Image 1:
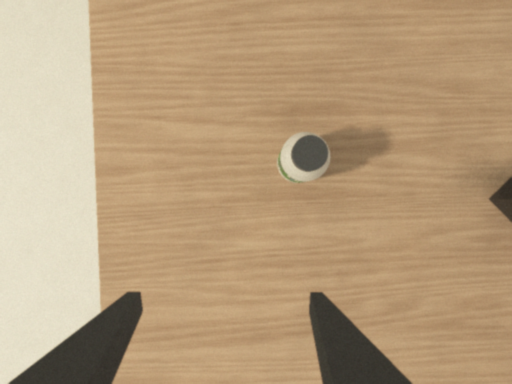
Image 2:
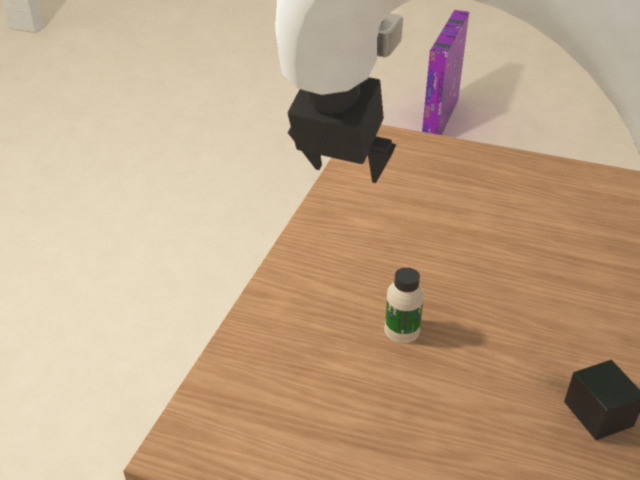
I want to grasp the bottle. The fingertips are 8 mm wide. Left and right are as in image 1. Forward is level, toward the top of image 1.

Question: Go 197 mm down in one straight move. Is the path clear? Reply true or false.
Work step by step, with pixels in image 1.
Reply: Path of the gripper's tip: (225, 301) to (245, 232)
Height above the table: 249 mm to 52 mm
Nothing is in the way.
Answer: true
